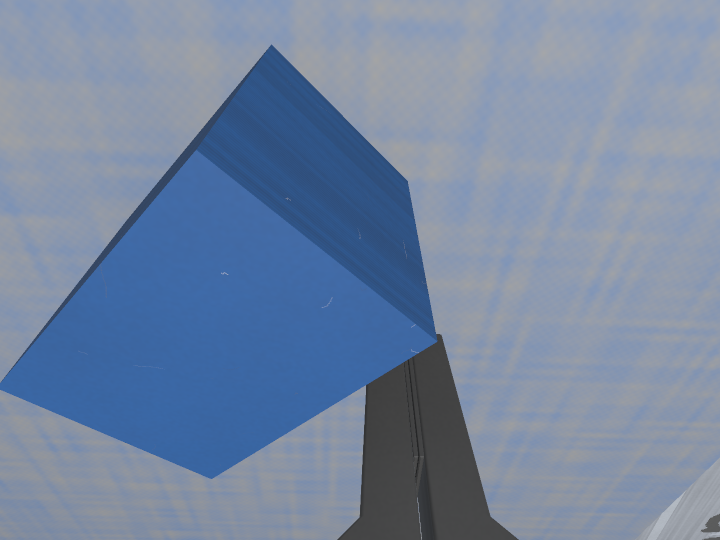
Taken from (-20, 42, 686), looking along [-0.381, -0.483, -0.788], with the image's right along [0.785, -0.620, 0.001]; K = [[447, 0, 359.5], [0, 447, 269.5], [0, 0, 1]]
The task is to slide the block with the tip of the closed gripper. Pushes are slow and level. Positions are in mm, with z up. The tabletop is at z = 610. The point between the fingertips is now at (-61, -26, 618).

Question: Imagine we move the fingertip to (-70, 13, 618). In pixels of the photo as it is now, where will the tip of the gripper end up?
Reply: (250, 270)

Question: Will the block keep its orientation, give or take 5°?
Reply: No

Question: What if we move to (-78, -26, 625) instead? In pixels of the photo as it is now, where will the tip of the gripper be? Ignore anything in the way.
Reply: (342, 413)

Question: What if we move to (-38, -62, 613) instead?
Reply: (554, 380)

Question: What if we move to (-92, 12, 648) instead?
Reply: (122, 462)
